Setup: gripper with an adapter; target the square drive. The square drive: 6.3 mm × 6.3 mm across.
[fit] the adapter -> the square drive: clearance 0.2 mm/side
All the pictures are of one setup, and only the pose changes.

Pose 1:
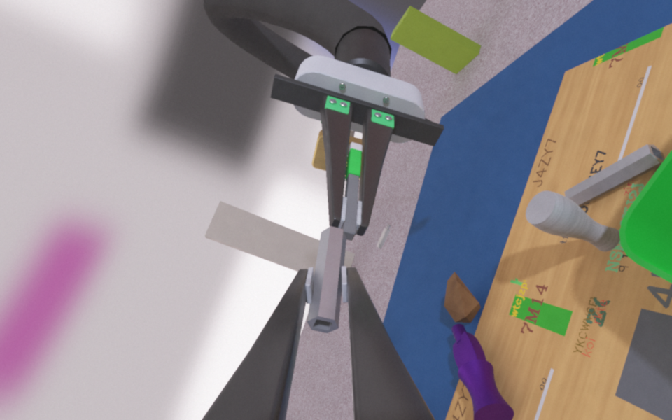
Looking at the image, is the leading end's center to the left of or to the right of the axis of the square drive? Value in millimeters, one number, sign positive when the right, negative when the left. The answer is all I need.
-7.1
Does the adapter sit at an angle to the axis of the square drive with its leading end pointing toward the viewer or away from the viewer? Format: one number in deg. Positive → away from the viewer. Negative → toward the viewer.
0
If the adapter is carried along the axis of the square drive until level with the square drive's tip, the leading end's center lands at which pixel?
x=334, y=232
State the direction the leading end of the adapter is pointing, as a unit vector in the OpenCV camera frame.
[0.09, -0.68, 0.73]

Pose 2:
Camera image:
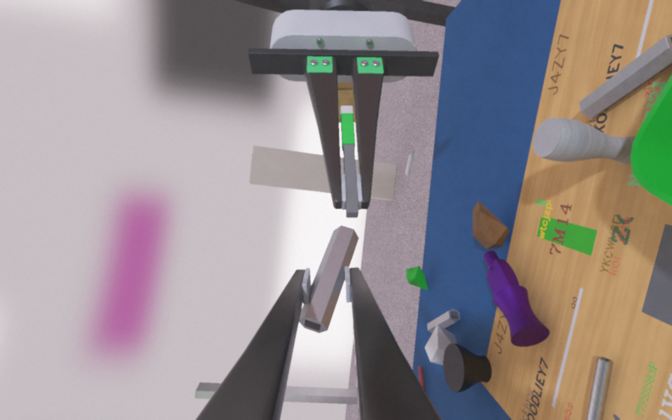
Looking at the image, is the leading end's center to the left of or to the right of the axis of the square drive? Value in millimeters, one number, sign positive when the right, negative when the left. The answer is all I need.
-3.4
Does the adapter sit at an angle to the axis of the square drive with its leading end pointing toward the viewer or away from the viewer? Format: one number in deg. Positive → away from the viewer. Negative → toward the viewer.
9
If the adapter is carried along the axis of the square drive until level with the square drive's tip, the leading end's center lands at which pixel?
x=345, y=212
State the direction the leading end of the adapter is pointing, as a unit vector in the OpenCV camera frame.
[0.30, -0.71, 0.64]

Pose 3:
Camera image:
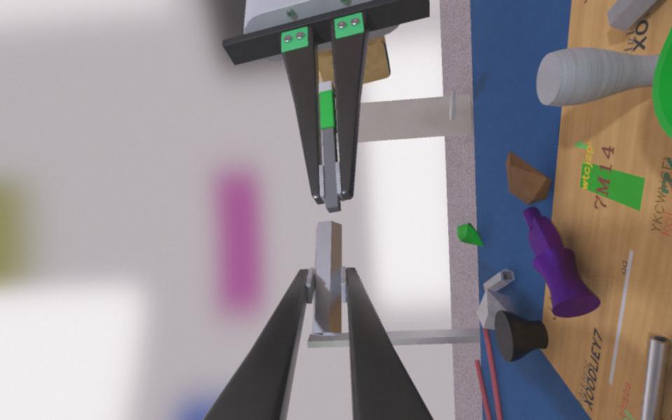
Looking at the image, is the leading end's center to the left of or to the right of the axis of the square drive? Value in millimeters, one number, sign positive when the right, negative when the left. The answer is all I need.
-2.5
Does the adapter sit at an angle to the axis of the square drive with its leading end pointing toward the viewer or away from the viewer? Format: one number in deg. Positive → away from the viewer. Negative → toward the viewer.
-1
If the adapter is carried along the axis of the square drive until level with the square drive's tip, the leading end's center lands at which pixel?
x=328, y=213
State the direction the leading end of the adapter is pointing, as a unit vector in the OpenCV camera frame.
[0.01, -0.90, 0.44]

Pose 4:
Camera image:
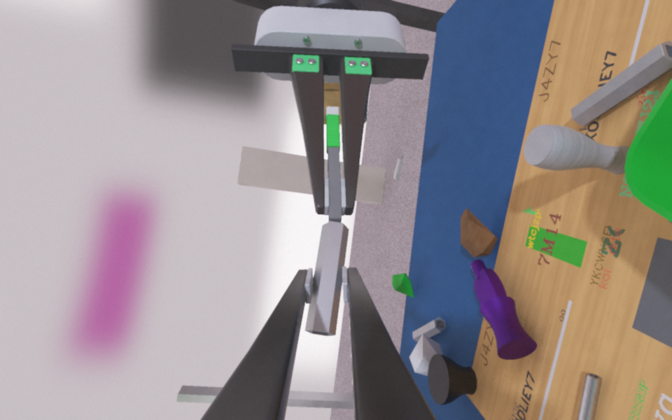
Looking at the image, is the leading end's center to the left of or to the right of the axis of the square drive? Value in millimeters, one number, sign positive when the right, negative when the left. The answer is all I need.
0.2
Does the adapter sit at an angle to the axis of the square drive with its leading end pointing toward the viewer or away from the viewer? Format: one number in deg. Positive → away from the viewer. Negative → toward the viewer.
-7
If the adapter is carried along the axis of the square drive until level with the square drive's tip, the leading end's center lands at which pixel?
x=335, y=219
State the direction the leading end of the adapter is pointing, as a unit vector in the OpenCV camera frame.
[0.13, -0.88, 0.46]
